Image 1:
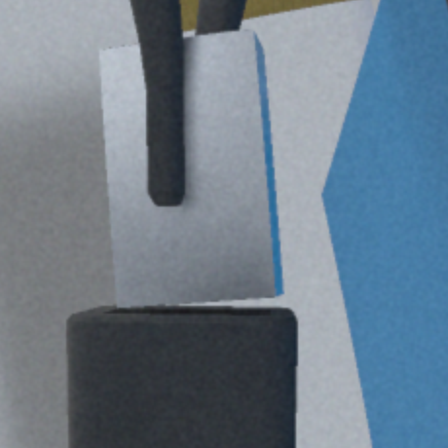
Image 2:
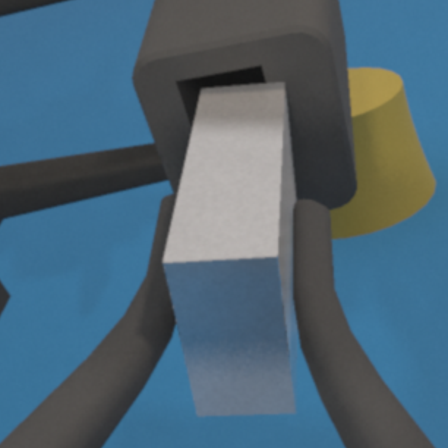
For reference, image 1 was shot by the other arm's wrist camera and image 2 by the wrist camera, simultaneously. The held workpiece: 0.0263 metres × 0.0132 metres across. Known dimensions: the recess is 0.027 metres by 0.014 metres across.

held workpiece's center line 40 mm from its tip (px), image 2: (236, 321)
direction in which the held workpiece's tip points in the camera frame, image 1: [0.08, 1.00, 0.06]
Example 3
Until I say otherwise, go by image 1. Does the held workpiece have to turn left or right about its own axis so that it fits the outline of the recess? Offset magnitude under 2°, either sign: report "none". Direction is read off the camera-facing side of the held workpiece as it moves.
right
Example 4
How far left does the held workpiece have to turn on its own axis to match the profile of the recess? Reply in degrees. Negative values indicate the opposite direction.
-6
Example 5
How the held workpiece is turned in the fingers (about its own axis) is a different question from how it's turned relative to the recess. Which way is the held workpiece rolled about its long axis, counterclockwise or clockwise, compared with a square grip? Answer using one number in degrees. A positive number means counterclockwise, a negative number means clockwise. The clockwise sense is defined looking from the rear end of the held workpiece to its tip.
10
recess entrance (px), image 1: (189, 311)
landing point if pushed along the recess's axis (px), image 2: (252, 151)
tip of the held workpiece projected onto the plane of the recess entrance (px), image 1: (202, 311)
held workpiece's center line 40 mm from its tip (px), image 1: (185, 69)
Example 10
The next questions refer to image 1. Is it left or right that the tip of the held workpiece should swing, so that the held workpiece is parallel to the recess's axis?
left
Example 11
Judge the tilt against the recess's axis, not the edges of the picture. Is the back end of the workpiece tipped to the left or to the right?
left
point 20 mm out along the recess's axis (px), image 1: (190, 191)
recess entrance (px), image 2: (238, 143)
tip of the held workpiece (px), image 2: (252, 156)
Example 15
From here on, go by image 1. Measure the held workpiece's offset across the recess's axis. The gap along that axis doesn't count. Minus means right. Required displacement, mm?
2.2 mm
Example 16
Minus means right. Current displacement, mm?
-2.2 mm
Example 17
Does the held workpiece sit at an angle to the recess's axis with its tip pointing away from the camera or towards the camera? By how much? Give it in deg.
towards, 1°
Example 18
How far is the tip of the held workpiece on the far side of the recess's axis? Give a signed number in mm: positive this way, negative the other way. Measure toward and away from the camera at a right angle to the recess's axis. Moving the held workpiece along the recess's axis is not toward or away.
1.7
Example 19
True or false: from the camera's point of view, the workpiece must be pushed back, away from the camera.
False
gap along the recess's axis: 1.6 mm
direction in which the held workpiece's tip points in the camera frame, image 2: [0.07, -0.59, 0.80]
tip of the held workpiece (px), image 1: (202, 301)
